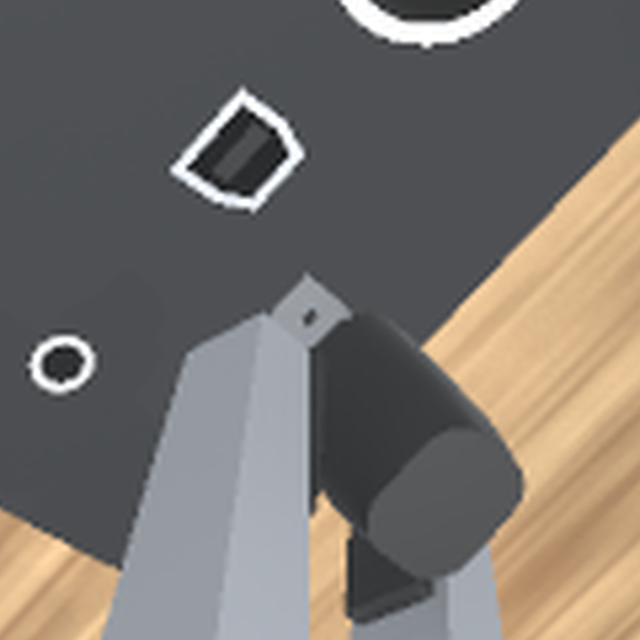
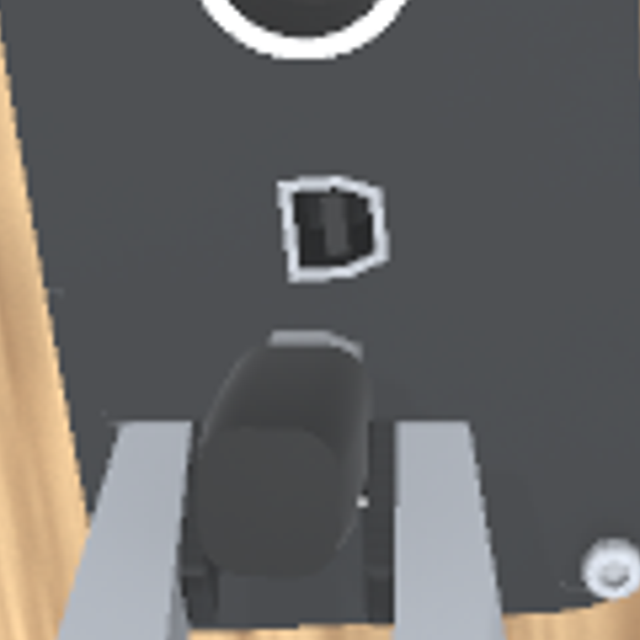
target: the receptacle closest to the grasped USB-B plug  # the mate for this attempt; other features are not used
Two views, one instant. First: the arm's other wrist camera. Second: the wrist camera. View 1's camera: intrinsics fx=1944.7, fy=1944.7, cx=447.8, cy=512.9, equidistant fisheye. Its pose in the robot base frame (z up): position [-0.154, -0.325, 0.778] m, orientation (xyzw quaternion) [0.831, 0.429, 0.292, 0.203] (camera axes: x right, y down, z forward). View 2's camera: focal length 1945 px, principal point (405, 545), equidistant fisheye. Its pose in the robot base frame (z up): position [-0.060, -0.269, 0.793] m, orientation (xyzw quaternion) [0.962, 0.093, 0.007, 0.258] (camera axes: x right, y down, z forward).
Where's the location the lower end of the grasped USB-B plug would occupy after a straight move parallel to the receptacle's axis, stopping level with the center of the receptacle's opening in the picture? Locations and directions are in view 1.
(227, 177)

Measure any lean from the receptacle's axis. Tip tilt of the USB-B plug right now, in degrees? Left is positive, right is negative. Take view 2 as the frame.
-3.3°

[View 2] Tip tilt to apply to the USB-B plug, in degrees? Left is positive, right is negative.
+3.3°

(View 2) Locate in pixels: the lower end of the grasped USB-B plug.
(317, 374)

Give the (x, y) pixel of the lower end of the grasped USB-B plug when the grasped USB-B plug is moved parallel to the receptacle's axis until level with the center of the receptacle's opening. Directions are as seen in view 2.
(339, 251)

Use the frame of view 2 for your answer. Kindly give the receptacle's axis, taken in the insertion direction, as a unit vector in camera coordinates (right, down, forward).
[0.04, -0.50, 0.87]

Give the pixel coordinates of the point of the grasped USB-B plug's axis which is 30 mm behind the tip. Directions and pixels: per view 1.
(437, 494)

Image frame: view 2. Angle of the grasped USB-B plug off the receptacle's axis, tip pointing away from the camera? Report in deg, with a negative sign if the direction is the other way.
+7.5

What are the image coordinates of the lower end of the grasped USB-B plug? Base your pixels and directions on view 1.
(302, 330)

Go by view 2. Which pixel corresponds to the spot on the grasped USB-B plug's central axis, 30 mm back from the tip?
(271, 495)

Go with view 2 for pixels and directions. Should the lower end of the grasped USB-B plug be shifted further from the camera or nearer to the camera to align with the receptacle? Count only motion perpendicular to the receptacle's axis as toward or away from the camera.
Nearer

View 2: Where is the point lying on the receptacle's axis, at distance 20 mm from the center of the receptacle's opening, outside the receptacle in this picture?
(319, 305)

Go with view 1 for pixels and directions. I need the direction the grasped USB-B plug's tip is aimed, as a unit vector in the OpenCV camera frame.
[-0.39, -0.48, 0.79]

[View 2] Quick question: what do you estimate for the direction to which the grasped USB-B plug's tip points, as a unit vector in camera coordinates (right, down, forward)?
[0.07, -0.37, 0.93]

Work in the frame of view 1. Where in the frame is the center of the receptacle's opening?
(242, 156)

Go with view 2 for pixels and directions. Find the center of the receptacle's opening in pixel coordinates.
(334, 227)

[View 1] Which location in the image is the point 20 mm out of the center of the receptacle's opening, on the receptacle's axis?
(292, 254)

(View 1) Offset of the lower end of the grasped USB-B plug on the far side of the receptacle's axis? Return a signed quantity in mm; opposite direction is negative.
+1.4

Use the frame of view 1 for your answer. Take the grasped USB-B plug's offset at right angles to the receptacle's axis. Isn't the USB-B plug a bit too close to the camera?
No
